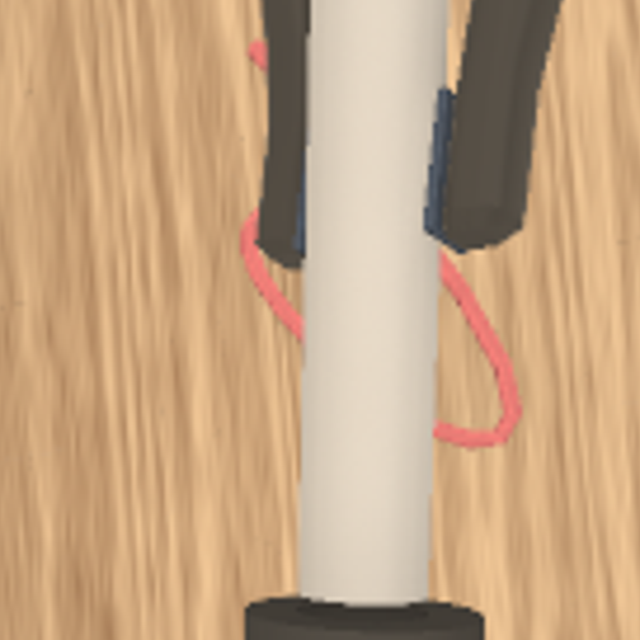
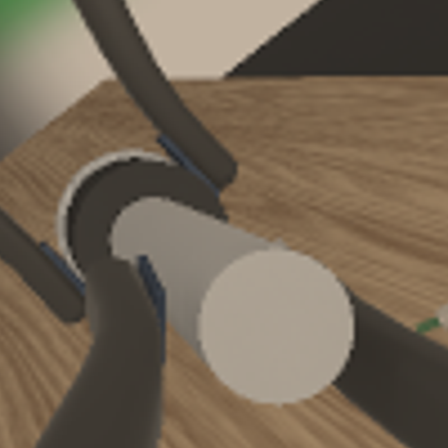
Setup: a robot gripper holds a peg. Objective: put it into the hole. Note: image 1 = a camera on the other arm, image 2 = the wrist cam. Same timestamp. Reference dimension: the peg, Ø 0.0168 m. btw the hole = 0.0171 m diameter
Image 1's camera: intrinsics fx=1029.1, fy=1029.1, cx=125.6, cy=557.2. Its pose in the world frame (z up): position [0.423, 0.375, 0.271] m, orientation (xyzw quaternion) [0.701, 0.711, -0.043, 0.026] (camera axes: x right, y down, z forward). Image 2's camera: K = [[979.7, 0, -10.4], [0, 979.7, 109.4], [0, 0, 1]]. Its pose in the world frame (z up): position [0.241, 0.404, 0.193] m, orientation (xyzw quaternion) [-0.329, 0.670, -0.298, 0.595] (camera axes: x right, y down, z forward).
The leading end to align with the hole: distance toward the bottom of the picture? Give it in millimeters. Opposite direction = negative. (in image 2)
0.0
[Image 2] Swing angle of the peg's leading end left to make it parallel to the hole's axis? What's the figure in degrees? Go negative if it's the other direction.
0
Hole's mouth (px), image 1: (361, 611)
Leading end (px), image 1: (362, 594)
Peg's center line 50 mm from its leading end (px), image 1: (373, 204)
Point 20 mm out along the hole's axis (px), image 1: (365, 459)
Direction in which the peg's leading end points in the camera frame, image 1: [0.00, 0.99, 0.11]
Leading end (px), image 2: (154, 241)
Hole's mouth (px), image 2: (152, 239)
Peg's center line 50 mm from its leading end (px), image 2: (210, 280)
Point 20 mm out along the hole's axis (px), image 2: (170, 252)
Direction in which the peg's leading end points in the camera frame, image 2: [0.01, 0.02, 1.00]
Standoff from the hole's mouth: 2.2 mm
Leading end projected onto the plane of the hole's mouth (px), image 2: (152, 239)
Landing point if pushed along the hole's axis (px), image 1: (361, 611)
